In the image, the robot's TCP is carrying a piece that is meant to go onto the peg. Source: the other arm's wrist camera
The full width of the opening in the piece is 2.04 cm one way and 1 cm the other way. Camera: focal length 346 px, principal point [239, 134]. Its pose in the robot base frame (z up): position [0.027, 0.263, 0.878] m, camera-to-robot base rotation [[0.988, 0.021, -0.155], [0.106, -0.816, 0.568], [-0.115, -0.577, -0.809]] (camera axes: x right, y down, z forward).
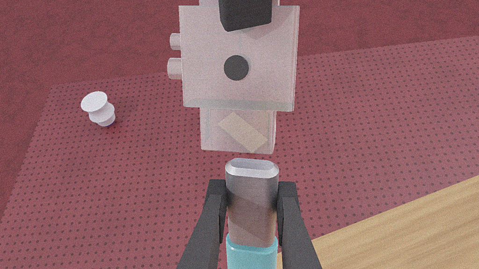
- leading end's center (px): [239, 145]
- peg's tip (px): [251, 163]
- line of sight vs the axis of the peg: 50°
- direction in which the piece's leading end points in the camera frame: [-0.01, 0.95, 0.32]
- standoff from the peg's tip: 8 mm
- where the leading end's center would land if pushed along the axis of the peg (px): [239, 163]
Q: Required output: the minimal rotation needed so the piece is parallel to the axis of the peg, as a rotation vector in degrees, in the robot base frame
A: [16, 1, -1]
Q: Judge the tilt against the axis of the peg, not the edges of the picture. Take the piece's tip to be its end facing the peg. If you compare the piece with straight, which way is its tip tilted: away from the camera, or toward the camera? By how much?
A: Toward the camera, 16 degrees
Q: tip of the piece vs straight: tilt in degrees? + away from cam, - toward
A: -16°
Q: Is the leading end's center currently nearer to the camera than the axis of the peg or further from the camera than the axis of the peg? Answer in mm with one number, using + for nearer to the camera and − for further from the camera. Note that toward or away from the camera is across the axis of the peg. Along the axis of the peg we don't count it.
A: 0
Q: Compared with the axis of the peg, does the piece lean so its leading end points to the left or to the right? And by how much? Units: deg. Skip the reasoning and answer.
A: 1° left
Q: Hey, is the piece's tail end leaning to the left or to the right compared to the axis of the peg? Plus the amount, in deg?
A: 1° right
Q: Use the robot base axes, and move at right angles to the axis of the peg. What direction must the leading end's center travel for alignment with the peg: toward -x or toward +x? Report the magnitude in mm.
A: 4 mm +x
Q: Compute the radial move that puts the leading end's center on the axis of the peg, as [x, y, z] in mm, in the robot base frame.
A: [4.4, 0.2, -0.3]
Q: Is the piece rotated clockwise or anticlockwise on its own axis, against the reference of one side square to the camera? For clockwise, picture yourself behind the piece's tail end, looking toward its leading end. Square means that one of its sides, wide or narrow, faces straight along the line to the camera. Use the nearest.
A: clockwise
